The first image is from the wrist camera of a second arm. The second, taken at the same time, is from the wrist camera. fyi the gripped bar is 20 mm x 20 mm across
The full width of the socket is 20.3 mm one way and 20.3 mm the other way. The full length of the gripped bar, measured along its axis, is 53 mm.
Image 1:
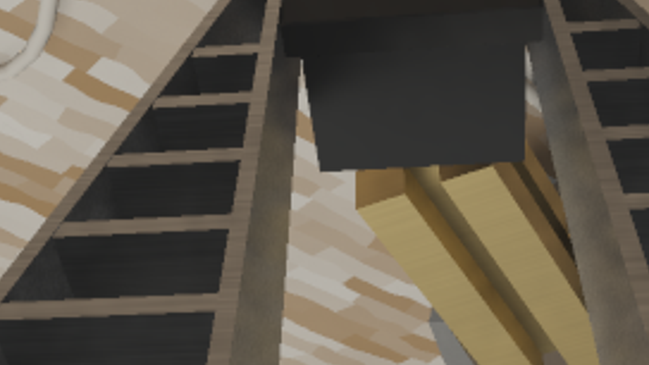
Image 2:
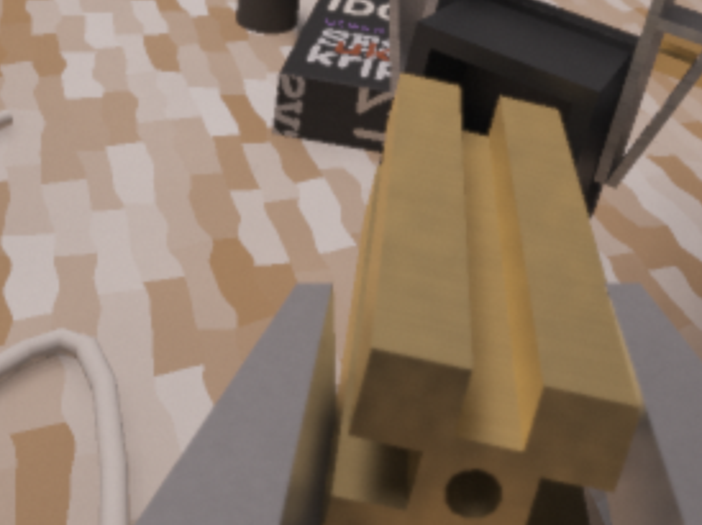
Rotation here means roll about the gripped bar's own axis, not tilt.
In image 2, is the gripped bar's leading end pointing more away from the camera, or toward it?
away
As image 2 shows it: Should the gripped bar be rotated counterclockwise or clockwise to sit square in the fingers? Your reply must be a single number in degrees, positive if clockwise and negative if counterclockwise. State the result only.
-14
